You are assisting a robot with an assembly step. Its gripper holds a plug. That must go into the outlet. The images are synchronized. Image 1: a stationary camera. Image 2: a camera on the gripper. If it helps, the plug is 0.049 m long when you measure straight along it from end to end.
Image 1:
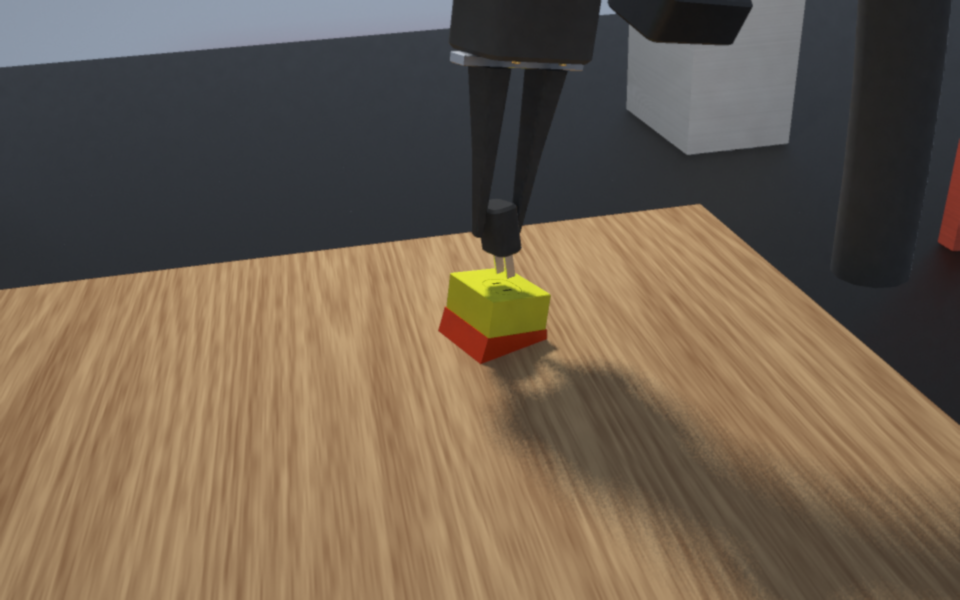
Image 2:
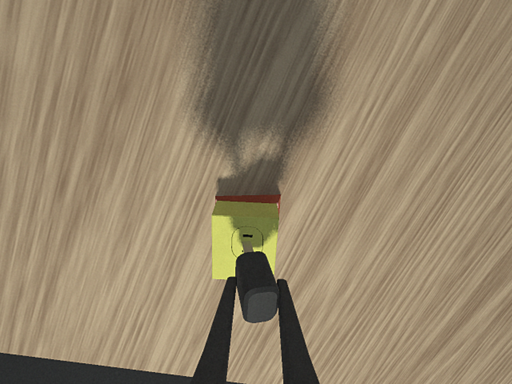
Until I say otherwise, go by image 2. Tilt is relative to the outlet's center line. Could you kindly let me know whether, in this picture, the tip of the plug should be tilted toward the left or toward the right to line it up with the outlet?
The tip should be tilted toward the right.
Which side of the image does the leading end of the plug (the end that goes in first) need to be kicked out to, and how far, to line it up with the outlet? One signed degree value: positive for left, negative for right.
-14°
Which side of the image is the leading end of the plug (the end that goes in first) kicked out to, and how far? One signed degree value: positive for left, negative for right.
14°
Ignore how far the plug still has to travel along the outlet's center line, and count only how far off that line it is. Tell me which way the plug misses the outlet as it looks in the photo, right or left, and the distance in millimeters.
Left, 1.1 millimeters
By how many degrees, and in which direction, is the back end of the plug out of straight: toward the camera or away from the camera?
7°, away from the camera
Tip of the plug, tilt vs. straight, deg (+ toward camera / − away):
7°
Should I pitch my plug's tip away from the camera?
Yes.
